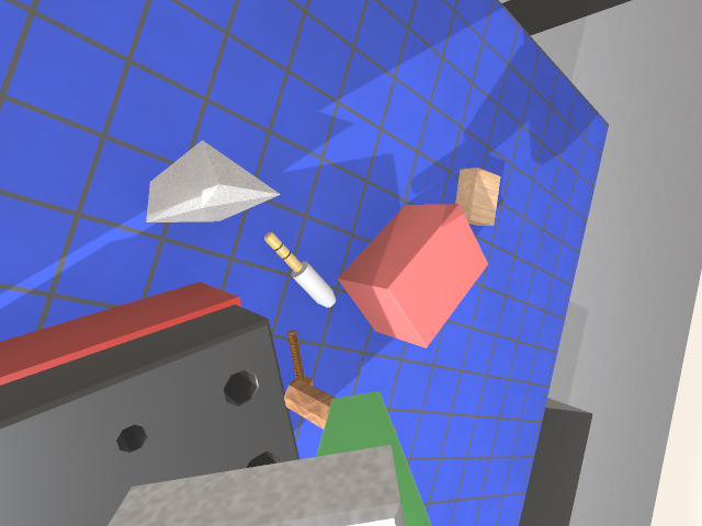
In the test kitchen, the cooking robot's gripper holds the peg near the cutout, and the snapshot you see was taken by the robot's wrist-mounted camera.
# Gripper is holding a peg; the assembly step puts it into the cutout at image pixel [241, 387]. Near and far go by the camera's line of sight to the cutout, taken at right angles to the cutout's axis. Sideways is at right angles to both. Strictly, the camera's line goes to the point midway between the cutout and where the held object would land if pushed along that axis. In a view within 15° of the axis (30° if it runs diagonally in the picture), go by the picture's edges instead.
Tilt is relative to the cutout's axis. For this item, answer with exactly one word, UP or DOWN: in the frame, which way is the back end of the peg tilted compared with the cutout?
UP
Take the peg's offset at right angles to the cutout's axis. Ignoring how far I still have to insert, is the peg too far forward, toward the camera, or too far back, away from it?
It's too far back.
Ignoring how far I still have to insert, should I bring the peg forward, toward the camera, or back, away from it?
I should bring it forward.
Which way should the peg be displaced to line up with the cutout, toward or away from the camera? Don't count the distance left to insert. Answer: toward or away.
toward
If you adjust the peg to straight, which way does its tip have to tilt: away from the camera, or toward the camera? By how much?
Away from the camera, 3 degrees
